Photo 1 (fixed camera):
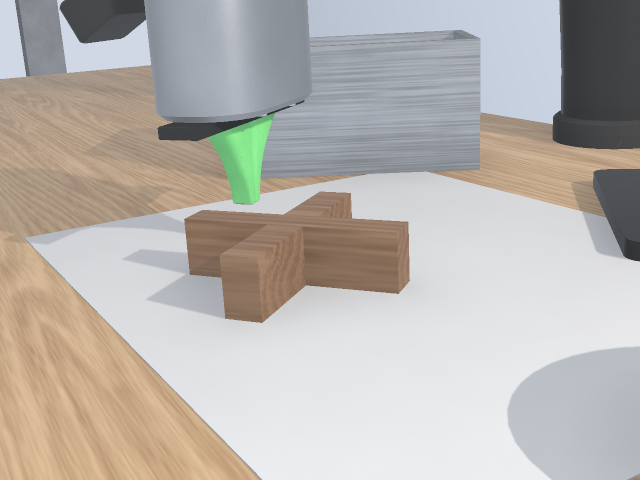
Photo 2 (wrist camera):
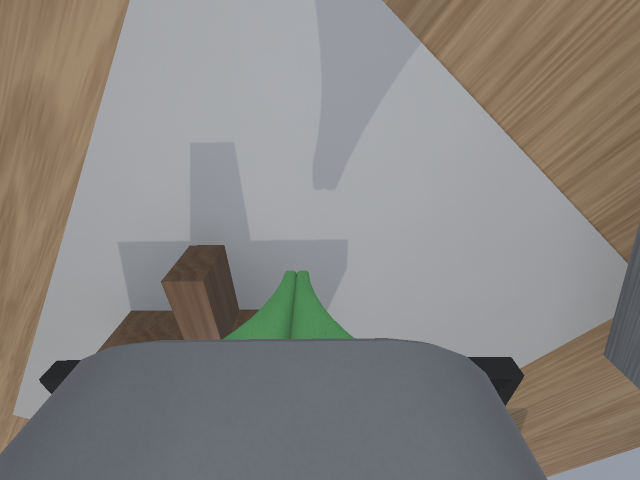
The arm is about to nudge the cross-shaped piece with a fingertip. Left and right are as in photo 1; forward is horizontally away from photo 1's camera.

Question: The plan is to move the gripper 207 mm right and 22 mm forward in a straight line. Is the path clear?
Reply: Yes
